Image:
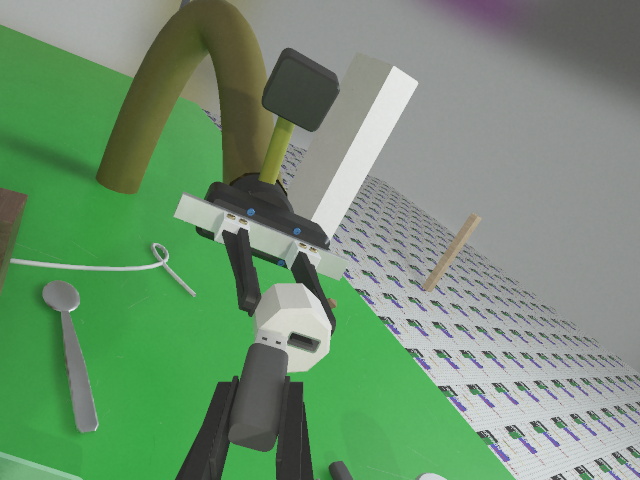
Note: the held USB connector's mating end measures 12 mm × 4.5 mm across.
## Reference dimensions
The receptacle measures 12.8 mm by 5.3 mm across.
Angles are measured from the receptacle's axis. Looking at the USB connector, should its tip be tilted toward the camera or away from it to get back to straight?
toward
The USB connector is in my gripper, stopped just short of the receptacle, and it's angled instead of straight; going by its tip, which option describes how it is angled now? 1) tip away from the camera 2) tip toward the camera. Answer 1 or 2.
1
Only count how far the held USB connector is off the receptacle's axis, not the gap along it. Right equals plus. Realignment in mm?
12 mm
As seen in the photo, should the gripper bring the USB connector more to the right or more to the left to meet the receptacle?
It should bring it more to the right.
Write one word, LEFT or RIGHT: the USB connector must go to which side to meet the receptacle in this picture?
RIGHT
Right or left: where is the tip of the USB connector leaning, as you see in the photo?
right
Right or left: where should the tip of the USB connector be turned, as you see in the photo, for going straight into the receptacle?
left
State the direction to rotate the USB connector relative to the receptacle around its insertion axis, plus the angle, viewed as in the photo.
clockwise, 8°
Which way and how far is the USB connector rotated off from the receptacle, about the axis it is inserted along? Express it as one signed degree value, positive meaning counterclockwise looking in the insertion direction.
+8°
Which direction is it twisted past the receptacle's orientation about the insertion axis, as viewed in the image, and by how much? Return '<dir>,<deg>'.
counterclockwise,8
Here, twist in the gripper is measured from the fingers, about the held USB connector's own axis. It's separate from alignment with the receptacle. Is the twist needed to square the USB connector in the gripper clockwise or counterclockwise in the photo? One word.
counterclockwise
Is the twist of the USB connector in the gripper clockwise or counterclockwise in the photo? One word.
clockwise
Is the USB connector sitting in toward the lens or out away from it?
in
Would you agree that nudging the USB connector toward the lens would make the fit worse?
Yes
